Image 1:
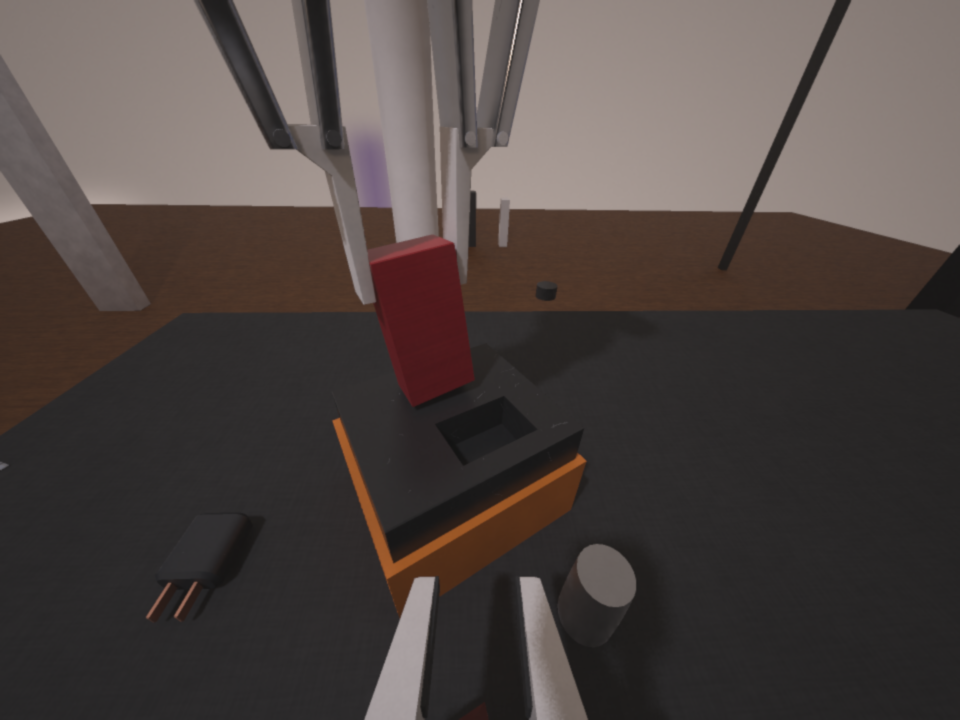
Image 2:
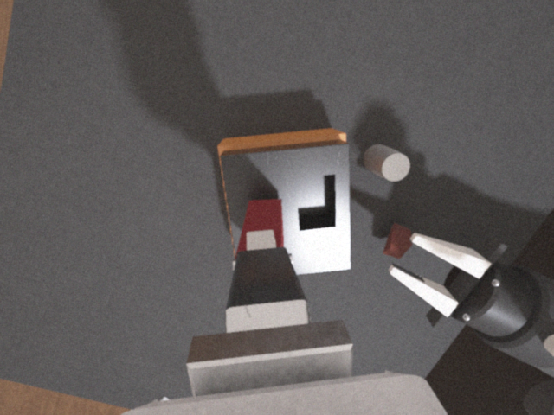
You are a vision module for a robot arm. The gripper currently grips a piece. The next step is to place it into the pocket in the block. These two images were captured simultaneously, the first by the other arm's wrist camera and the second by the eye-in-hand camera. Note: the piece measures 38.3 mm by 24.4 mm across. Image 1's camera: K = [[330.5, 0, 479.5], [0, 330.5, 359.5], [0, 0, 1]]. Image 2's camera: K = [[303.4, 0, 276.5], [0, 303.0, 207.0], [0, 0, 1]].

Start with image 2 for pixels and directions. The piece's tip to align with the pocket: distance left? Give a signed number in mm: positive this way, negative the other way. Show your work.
Leading end at (267, 221), pocket at (316, 203)
Gap along the axis ≈ 4.8 mm
Pushed straight in, it lands at (267, 219)
Its miss has a component of 52.1 px left
Scale that way ≈ 1.26 px/mm
Offset = 52.1 / 1.26 = 41.3 mm
So: -41.3
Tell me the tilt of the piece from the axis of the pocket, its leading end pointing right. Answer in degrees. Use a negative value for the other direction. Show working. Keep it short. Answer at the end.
Leading end at (267, 221)
10 mm back along its center line: (266, 228)
If it were straight, that would be at (267, 226)
The difference has a component of 1.4 px left
At about 1.33 px/mm, that's 1.4 / 1.33 = 1.1 mm
Its rear end leans asin(1.1 / 10) = 6° that way, so its leading end points right
So: 6
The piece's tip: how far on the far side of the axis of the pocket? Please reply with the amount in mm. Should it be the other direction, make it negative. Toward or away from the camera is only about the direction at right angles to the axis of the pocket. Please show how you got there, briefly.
Image 2: leading end at (267, 221), pocket at (316, 203)
Image 1: leading end at (436, 383), pocket at (486, 426)
Let g be the gap along the axis, d the offset away from image 2's camera, and s the offset to the right in image 2
s ≈ -41.2 mm
In image 2 it looks -6.4 mm out along the axis: 0.37 g + 0.9 d + 0.22 s = -6.4
In image 1 it looks 23.6 mm out along the axis: 0.69 g - 0.52 d - 0.5 s = 23.6
Solving: g = 5.0 mm, d = 0.9 mm
So: 0.9
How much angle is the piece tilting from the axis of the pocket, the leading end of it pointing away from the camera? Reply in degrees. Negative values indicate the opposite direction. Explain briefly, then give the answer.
Leading end at (267, 221)
10 mm back along its center line: (266, 228)
If it were straight, that would be at (267, 226)
The difference has a component of 1.0 px away from the camera
At about 1.23 px/mm, that's 1.0 / 1.23 = 0.8 mm
Its rear end leans asin(0.8 / 10) = 5° that way, so its leading end points toward the camera
So: -5
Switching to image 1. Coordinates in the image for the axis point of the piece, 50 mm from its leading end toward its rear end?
(418, 304)
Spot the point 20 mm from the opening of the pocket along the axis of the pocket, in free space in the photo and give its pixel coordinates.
(487, 397)
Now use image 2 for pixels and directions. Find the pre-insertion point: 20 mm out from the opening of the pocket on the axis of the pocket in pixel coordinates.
(321, 212)
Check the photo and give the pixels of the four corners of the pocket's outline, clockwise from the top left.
(295, 178), (335, 174), (336, 227), (299, 231)
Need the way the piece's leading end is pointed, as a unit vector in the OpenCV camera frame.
[0.02, -0.43, 0.90]
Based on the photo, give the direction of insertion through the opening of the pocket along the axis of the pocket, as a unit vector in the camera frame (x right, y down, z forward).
[-0.06, -0.33, 0.94]
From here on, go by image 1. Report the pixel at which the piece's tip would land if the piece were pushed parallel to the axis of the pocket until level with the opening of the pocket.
(436, 389)
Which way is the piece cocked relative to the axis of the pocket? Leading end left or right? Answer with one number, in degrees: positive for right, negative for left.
7
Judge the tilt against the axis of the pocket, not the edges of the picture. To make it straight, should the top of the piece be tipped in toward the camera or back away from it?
It should be tipped 2 degrees in toward the camera.
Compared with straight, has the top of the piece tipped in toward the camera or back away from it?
It has tipped 2 degrees back away from the camera.
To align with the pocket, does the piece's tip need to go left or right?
right
